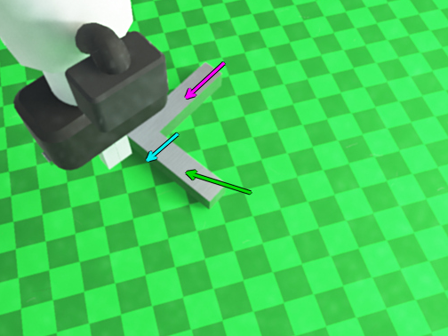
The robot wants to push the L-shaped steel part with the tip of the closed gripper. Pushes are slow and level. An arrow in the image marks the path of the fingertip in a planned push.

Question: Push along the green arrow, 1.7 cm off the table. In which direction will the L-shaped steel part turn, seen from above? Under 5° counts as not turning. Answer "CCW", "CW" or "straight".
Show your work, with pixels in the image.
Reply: The push goes from (250, 192) to (187, 172).
In the image, it goes mostly left.
The center of mass is at (179, 133).
The push's line passes below the center of mass.
Pushing left, below the center of mass, turns it clockwise.
Answer: CW
